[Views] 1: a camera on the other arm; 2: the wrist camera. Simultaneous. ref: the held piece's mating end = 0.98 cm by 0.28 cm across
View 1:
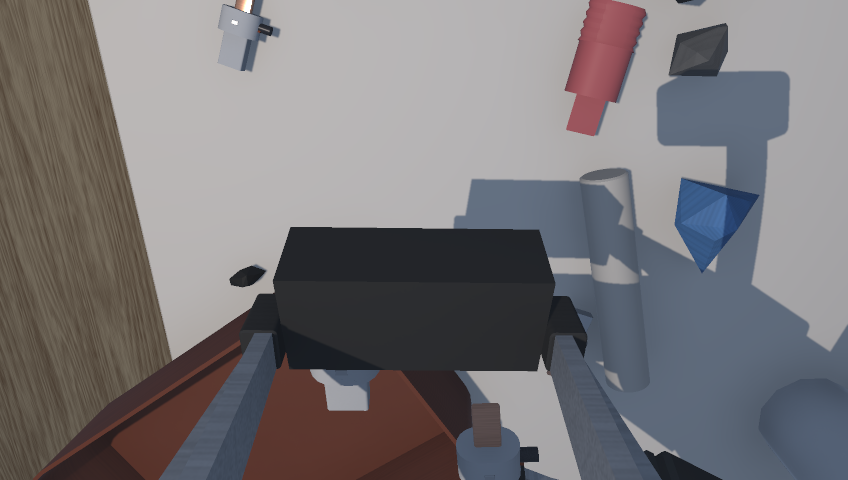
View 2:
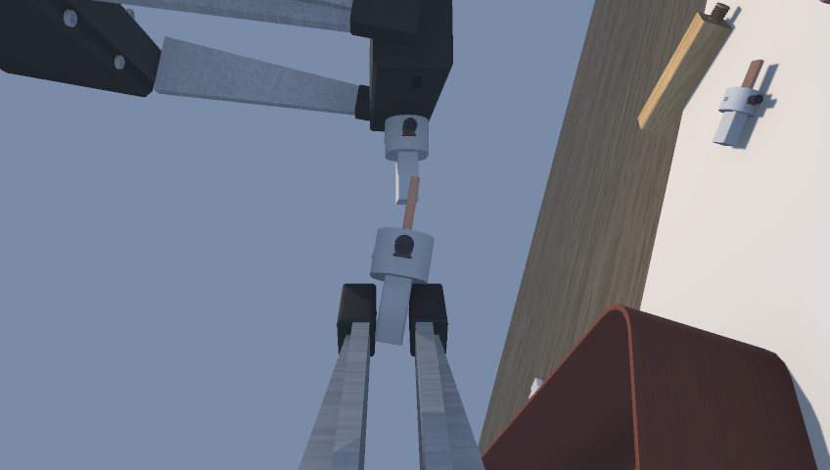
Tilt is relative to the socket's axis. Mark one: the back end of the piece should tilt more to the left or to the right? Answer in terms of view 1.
left
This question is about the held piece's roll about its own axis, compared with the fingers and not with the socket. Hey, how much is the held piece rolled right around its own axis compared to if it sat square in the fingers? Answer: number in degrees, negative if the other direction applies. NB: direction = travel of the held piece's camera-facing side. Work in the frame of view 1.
1
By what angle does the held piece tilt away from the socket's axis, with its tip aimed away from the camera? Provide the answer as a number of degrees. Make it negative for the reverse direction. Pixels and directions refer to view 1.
9
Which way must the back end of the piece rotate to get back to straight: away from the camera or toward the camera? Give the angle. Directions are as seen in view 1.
Away from the camera, 9°
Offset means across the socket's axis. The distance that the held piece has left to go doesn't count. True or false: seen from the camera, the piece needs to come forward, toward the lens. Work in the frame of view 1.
False
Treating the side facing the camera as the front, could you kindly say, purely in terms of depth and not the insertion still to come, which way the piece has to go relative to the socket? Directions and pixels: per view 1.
Toward the back
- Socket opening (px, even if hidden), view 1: (486, 337)
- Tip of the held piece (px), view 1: (485, 405)
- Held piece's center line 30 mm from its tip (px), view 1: (489, 468)
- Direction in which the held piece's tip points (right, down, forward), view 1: [-0.10, -0.90, -0.43]
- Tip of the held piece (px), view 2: (414, 181)
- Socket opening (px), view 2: (417, 82)
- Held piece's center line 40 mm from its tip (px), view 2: (393, 311)
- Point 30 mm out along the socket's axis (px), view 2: (418, 176)
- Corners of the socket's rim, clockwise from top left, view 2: (413, 76), (425, 76), (421, 88), (410, 88)
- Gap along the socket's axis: 32 mm
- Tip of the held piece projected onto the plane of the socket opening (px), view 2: (413, 80)
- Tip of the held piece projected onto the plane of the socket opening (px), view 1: (494, 340)
